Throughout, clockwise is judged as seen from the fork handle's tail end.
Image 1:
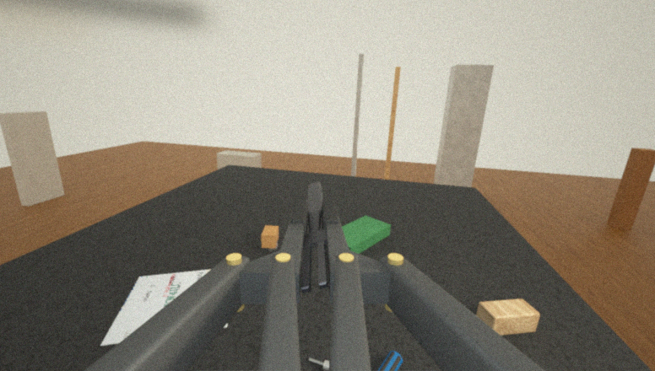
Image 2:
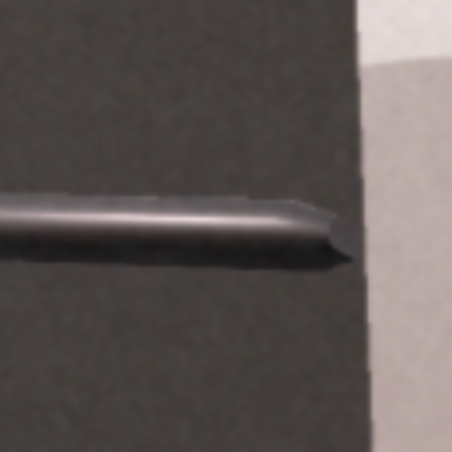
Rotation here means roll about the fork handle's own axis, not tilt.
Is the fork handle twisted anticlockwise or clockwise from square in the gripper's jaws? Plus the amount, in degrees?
anticlockwise, 15°
